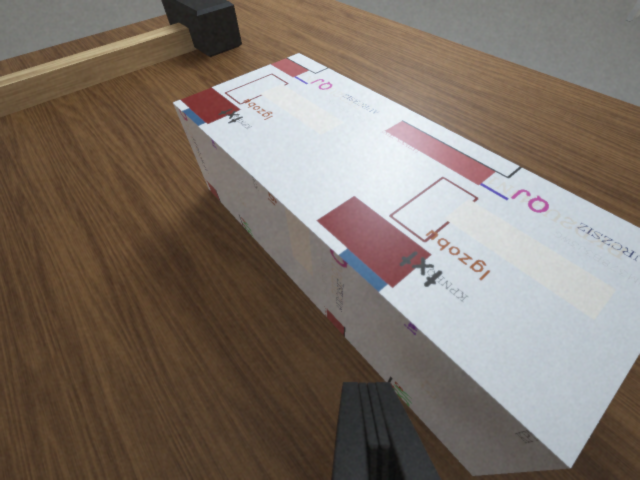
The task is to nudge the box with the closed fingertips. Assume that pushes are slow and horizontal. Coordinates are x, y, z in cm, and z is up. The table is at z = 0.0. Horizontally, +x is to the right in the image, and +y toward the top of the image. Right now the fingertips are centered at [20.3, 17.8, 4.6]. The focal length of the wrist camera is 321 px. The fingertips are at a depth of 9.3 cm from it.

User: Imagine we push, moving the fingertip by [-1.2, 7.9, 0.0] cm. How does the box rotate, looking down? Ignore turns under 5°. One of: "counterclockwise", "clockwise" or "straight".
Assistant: straight

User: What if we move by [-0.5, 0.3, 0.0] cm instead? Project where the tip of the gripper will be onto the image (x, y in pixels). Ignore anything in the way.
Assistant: [347, 410]

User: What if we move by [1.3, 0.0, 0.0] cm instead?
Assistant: [413, 419]

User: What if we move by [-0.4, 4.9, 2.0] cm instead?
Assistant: [347, 245]
